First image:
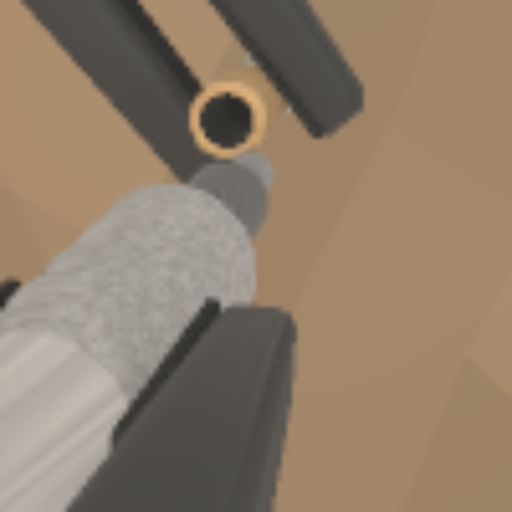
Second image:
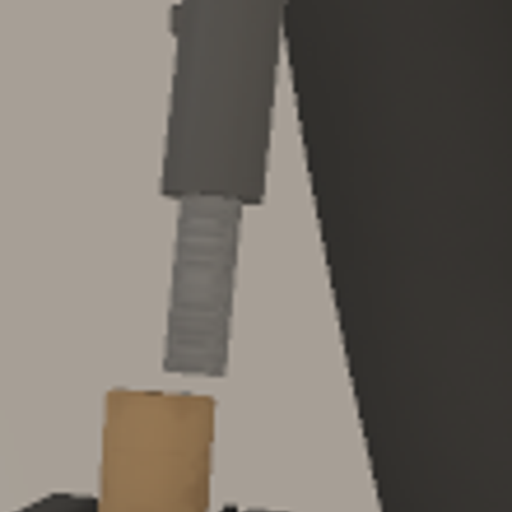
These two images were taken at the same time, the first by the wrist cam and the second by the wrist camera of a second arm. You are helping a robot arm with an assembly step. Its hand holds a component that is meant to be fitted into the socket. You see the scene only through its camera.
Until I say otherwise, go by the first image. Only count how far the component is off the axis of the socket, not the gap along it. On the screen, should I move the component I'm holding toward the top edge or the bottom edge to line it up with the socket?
top
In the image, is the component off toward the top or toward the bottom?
Bottom
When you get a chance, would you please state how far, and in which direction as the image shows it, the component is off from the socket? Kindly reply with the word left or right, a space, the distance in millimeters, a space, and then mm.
right 2.8 mm
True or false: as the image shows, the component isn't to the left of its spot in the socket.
True
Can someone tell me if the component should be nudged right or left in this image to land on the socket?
It should be nudged left.
